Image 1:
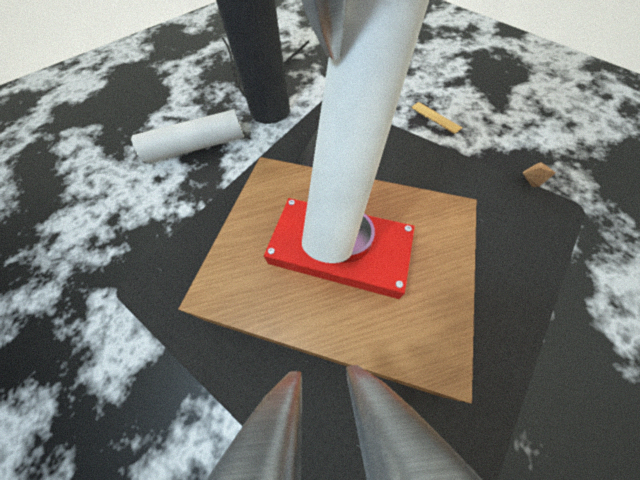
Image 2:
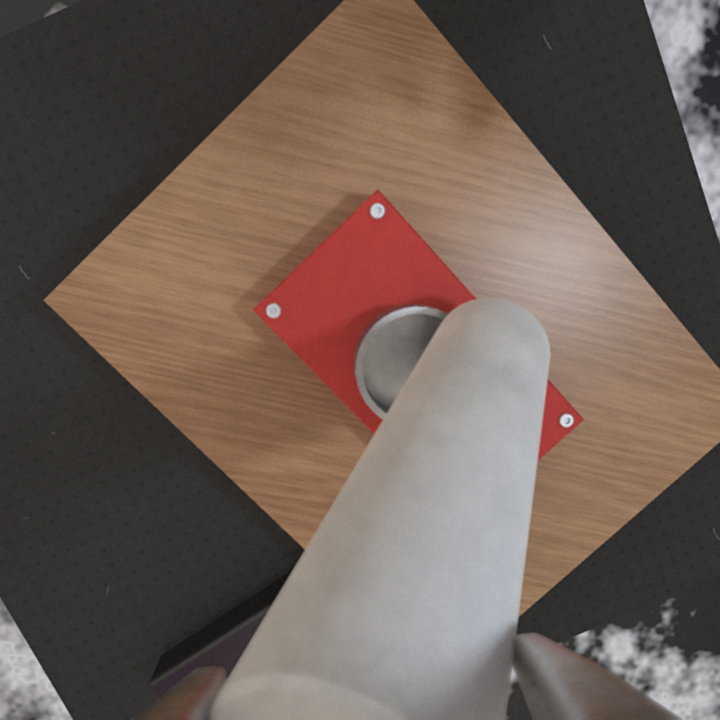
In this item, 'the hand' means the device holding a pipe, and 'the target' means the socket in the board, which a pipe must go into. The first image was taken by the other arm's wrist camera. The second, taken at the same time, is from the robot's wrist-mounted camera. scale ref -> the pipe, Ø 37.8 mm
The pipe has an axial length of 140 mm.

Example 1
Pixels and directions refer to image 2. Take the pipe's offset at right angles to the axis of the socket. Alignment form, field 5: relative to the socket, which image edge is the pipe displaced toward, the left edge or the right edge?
Right edge

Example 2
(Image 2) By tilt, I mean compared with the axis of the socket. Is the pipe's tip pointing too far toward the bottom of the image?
No

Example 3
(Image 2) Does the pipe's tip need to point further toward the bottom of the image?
Yes

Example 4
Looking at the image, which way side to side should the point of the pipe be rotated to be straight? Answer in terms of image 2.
Left

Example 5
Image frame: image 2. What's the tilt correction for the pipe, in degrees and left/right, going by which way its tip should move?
22.1° left

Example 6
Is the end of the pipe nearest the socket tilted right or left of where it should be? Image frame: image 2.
right

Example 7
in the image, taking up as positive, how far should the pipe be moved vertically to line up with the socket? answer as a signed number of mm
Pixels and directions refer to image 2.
-6.9 mm

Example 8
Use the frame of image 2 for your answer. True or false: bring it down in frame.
True

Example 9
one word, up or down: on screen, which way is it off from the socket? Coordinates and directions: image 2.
up
